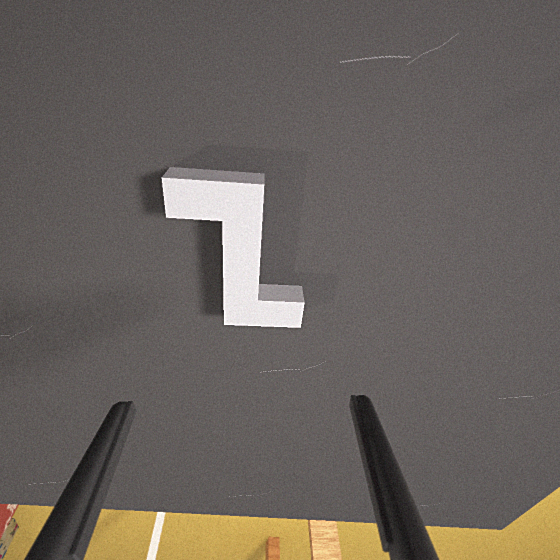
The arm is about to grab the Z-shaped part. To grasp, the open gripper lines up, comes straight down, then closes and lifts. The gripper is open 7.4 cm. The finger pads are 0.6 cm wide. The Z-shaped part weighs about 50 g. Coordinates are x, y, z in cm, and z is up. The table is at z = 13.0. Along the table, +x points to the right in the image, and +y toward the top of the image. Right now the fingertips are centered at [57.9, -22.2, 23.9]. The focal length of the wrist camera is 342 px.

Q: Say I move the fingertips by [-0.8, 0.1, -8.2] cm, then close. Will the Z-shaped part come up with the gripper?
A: No.
